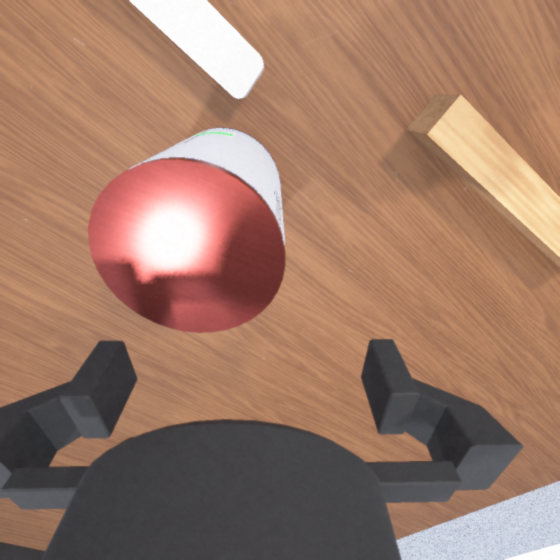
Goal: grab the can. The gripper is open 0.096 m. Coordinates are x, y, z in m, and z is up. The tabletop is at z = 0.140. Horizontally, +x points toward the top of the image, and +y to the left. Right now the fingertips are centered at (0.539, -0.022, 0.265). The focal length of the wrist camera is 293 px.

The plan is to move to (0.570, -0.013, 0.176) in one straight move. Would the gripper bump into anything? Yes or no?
Yes

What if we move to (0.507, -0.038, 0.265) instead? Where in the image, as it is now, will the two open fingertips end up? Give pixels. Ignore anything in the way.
(185, 407) and (387, 405)

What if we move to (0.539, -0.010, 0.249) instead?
(121, 333) and (330, 332)

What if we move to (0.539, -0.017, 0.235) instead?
(145, 314) and (338, 314)

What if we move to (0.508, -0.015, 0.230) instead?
(159, 350) and (328, 349)
